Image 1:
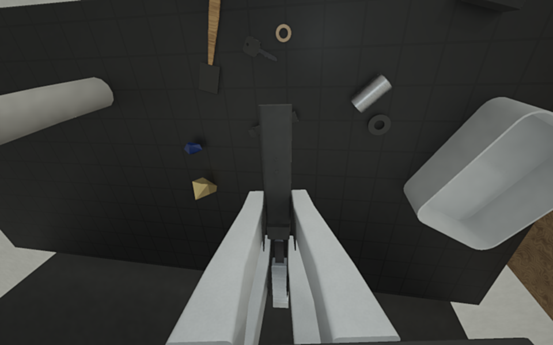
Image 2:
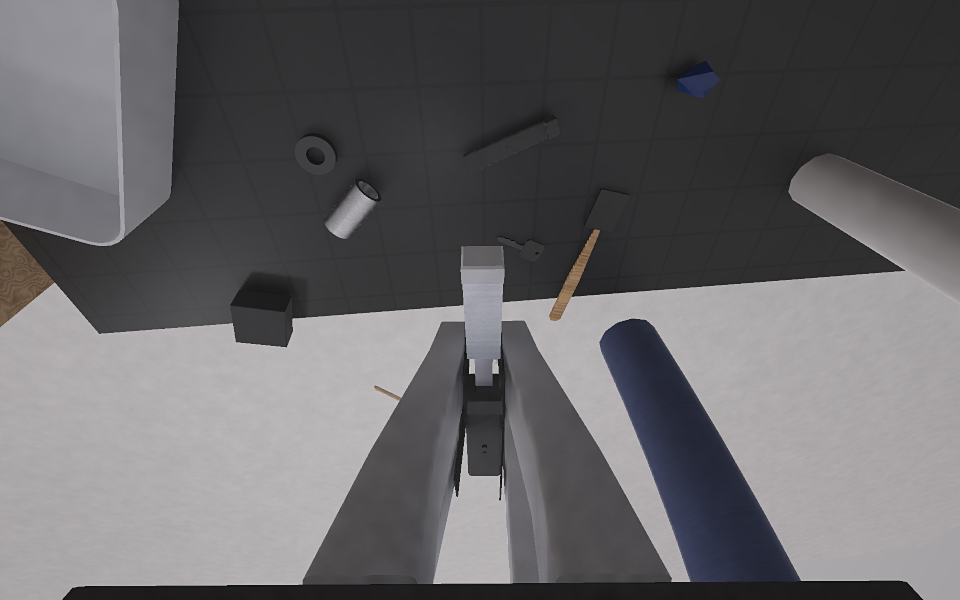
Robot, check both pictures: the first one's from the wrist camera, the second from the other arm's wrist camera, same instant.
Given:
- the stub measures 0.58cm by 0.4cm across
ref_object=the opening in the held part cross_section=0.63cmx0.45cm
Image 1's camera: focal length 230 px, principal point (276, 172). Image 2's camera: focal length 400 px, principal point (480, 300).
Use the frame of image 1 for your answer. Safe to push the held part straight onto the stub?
Yes. It's lined up and straight, so slide it straight on.
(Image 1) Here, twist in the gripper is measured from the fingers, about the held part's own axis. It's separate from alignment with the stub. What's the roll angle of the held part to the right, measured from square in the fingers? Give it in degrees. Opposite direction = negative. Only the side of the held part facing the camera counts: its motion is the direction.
-5
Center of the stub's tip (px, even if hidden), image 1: (279, 238)
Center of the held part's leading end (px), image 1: (278, 233)
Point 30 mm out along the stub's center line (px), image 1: (277, 196)
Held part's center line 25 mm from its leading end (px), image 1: (277, 198)
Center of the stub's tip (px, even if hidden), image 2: (483, 381)
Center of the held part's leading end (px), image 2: (483, 387)
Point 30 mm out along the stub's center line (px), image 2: (484, 421)
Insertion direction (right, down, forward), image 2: [-0.01, -0.69, -0.72]
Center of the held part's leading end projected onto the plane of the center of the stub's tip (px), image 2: (483, 381)
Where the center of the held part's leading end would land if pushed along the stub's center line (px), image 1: (279, 238)
